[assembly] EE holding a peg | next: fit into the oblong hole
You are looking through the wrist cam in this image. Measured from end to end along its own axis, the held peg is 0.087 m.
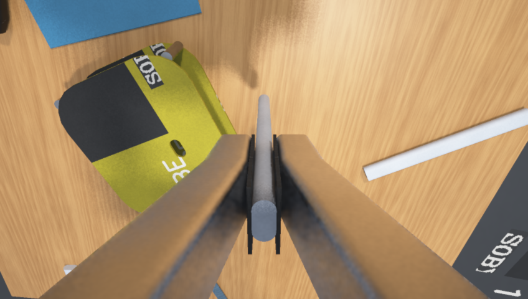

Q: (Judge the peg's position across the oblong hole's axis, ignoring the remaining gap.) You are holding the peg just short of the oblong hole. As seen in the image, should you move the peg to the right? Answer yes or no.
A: No
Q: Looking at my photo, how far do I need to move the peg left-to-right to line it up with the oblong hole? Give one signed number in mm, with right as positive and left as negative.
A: -32 mm
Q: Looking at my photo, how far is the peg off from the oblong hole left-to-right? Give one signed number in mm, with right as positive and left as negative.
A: +32 mm
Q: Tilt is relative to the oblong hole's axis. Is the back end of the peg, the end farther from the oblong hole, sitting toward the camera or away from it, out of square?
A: Toward the camera
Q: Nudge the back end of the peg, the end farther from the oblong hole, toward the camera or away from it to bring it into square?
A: Away from it
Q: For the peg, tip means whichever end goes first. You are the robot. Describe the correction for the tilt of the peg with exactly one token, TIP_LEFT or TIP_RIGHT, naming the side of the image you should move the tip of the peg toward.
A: TIP_LEFT
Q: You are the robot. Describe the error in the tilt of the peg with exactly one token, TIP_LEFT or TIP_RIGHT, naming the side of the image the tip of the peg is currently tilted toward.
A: TIP_RIGHT
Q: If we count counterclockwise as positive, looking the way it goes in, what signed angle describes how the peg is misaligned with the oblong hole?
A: -22.5°
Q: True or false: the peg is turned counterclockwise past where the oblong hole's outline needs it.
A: False
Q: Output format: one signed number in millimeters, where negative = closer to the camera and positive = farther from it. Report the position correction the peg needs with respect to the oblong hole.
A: 38
